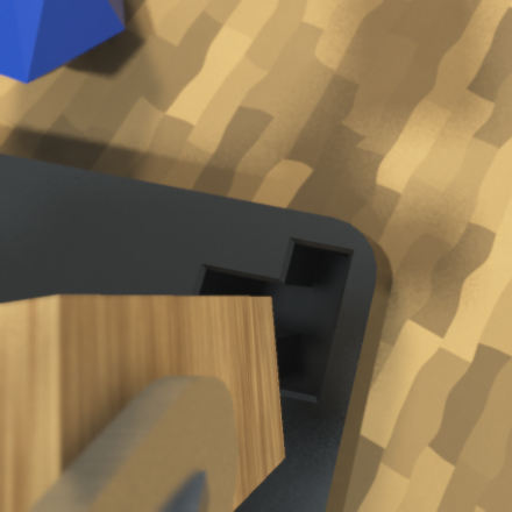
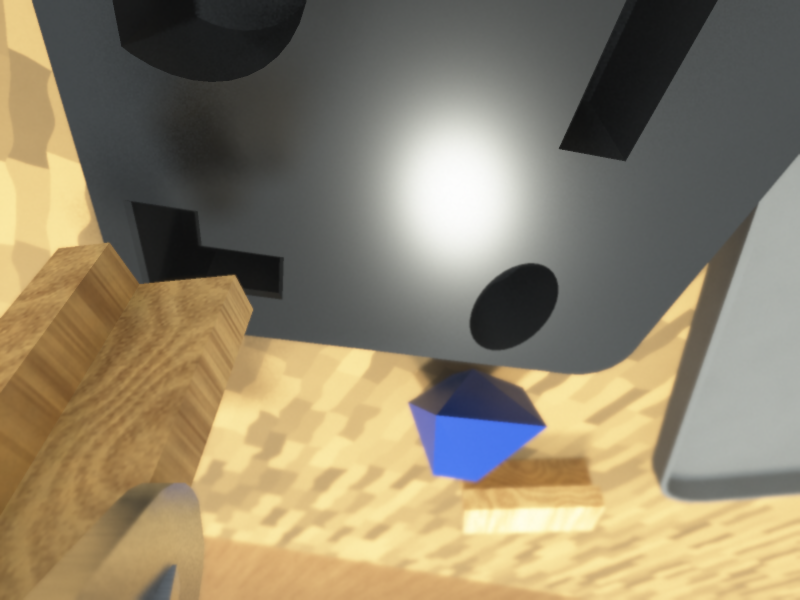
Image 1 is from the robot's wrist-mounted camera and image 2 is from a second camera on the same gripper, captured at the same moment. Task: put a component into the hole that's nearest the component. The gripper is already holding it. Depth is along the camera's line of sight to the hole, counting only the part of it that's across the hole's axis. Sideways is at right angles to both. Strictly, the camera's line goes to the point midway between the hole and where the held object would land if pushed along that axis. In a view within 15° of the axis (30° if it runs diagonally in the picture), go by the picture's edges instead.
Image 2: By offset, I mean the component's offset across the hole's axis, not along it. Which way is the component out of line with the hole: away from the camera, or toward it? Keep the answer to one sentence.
It is out of line toward the camera.
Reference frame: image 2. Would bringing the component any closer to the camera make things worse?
Yes
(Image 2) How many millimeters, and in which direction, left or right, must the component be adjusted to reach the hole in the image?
4.3 mm, right
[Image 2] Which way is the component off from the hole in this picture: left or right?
left
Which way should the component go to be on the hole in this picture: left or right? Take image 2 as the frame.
right
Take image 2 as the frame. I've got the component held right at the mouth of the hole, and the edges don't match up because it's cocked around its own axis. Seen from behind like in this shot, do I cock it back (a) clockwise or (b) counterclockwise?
a
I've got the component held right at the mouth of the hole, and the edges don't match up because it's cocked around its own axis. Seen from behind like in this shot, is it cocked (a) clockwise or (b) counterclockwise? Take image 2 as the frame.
b
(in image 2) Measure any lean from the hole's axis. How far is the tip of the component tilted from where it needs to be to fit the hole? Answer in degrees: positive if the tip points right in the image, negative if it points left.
+2°
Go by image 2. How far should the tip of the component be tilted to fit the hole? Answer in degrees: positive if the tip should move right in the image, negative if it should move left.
-2°
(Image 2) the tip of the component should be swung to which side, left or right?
left
